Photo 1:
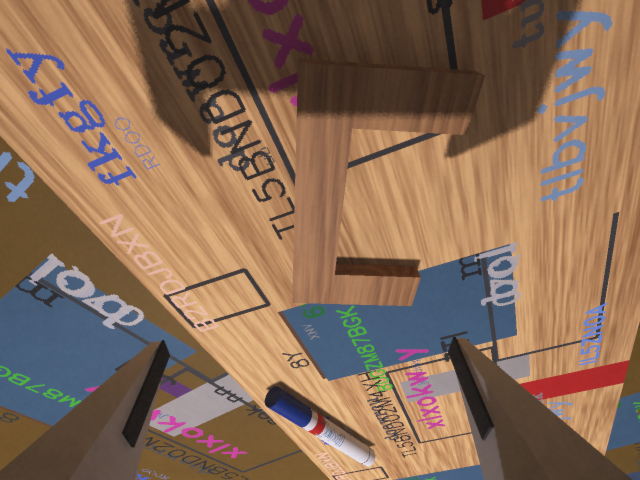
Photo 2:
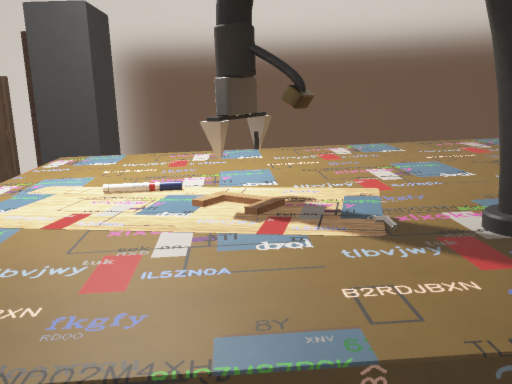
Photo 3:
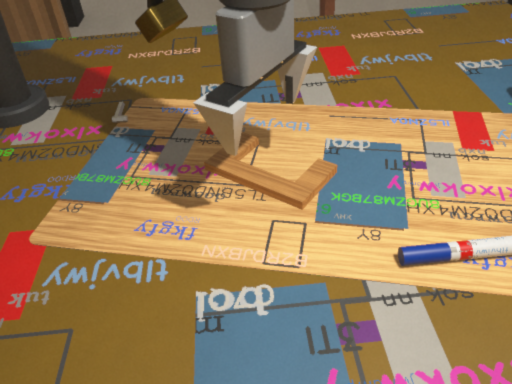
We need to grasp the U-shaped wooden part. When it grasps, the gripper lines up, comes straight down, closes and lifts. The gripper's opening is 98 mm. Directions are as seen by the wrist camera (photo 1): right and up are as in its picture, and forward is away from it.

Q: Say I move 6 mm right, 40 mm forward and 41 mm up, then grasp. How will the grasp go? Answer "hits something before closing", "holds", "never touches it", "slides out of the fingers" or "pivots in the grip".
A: never touches it

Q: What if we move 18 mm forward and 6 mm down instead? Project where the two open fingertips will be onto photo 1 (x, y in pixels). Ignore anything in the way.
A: (187, 348) and (433, 345)

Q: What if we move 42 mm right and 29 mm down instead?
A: (291, 432) and (571, 427)

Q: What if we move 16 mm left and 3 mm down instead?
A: (120, 356) and (404, 352)

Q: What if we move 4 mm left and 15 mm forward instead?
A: (173, 335) and (424, 332)

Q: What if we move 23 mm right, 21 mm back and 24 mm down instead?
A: (216, 458) and (559, 451)

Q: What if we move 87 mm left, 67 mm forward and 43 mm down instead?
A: (62, 387) and (244, 384)

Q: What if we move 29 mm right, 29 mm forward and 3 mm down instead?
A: (266, 332) and (491, 330)
